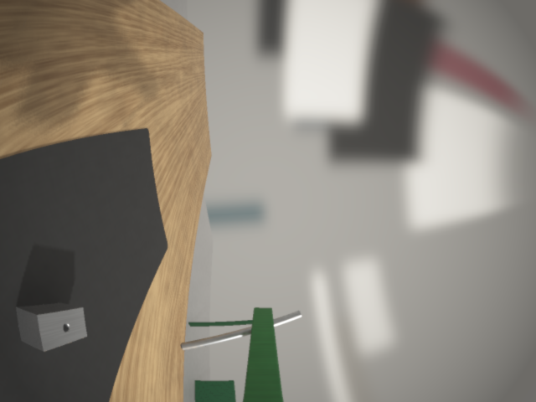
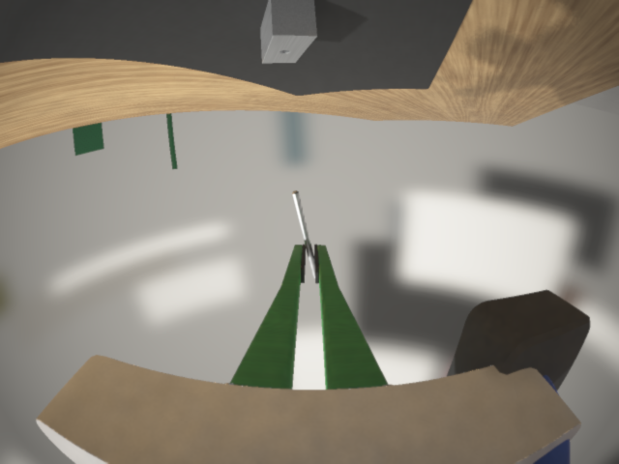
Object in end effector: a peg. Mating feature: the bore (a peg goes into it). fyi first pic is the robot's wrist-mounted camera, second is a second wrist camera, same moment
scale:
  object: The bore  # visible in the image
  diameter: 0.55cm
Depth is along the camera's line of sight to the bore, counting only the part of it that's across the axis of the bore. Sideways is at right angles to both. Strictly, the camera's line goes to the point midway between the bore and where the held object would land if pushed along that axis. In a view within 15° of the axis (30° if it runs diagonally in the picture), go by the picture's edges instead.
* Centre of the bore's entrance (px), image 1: (66, 327)
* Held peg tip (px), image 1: (181, 346)
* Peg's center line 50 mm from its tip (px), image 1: (274, 323)
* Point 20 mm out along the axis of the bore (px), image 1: (88, 333)
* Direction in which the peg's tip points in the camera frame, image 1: [-0.94, 0.20, -0.29]
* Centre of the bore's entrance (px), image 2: (284, 52)
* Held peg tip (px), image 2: (294, 191)
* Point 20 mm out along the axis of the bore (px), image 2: (287, 84)
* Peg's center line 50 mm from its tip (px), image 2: (311, 260)
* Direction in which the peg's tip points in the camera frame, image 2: [-0.20, -0.84, -0.50]
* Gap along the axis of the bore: 81.9 mm
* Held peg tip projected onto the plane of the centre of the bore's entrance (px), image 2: (284, 51)
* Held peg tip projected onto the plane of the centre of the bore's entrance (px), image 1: (65, 328)

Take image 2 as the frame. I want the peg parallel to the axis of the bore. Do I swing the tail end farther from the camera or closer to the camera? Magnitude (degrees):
Closer, 10°

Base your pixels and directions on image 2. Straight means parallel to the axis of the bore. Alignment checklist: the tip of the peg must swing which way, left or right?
right

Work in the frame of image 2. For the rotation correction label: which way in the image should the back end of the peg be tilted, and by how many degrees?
Left, 9°

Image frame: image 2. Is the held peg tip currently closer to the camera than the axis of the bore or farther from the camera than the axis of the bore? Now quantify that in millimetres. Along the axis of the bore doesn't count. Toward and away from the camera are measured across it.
Closer, 0.7 mm
